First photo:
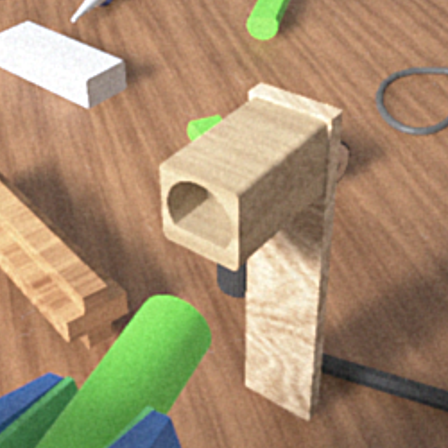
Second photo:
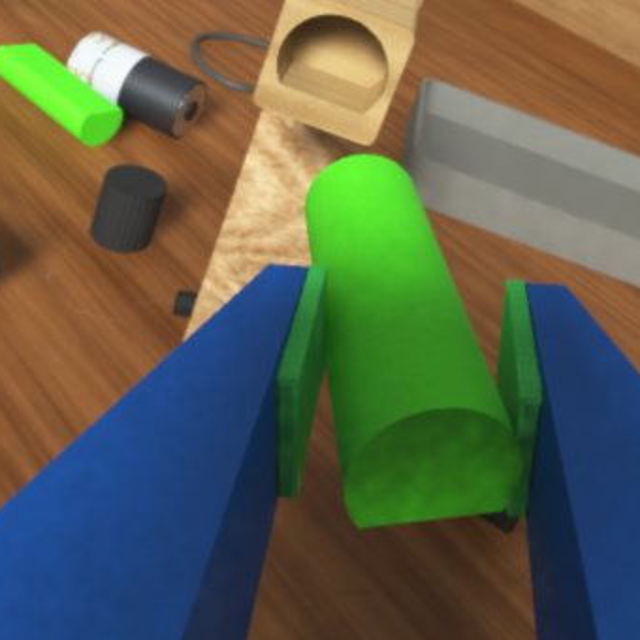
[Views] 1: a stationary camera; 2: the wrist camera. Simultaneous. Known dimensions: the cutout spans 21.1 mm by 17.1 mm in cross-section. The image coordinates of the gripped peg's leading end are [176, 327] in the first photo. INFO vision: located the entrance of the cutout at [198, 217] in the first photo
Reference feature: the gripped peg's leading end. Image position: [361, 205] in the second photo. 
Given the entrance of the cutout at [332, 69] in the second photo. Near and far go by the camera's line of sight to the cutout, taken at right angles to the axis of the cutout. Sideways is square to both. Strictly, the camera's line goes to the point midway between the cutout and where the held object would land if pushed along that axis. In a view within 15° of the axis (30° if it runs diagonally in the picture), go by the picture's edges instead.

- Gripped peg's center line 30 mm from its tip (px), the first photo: [114, 415]
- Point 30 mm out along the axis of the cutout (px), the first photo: [120, 280]
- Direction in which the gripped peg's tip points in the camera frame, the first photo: [0.46, -0.50, 0.73]
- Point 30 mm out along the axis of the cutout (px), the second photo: [306, 130]
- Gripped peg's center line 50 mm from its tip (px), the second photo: [424, 439]
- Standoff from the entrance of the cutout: 25 mm
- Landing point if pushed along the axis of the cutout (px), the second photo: [374, 144]
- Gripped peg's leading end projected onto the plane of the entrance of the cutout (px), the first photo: [238, 270]
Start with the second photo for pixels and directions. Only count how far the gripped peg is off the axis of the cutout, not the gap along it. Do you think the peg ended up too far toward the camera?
No
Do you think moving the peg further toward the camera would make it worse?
No
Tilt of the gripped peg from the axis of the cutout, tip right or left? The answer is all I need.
Left
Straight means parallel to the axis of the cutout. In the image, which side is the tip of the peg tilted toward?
Left
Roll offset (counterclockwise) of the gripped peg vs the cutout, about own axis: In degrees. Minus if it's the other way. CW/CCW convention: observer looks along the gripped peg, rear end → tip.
+18
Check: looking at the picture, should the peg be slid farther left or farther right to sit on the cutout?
Farther left
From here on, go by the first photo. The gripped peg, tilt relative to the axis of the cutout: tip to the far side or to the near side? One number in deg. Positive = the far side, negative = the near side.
+10
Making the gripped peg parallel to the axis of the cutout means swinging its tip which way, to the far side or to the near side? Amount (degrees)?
Near side, 10 degrees
